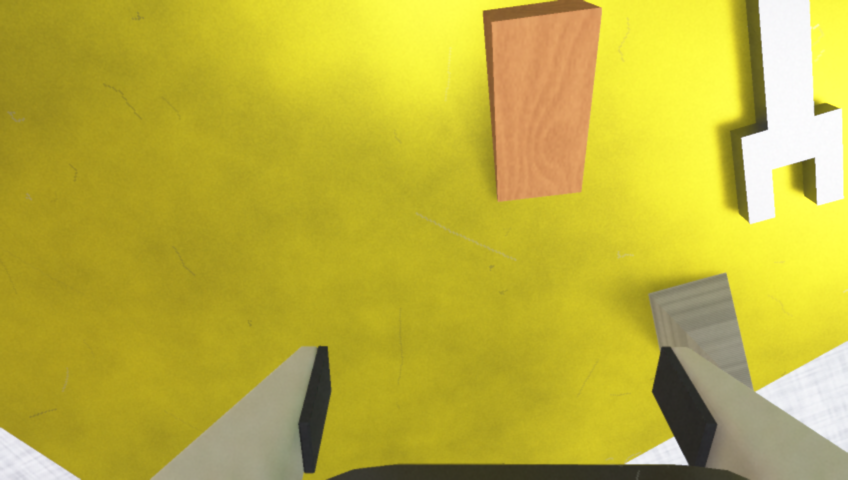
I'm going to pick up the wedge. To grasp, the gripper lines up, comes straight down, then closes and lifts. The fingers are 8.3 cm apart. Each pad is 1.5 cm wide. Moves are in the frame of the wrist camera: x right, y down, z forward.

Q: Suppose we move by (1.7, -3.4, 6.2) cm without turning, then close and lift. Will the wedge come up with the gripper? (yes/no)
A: no

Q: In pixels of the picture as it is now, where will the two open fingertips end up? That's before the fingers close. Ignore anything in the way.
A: (405, 236) and (638, 236)

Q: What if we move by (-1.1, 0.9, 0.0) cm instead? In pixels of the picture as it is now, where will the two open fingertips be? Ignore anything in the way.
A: (286, 404) and (612, 404)

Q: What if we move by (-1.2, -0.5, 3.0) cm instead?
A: (305, 331) and (578, 332)
